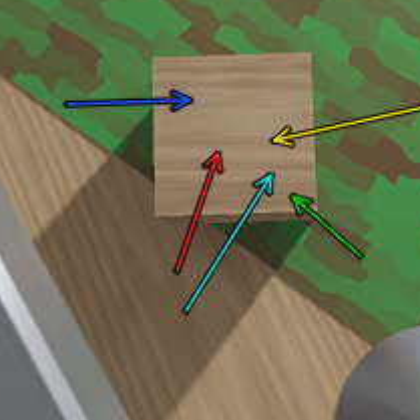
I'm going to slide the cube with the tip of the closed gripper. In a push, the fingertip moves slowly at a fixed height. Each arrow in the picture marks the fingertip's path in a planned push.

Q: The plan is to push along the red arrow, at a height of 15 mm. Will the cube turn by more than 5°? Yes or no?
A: Yes
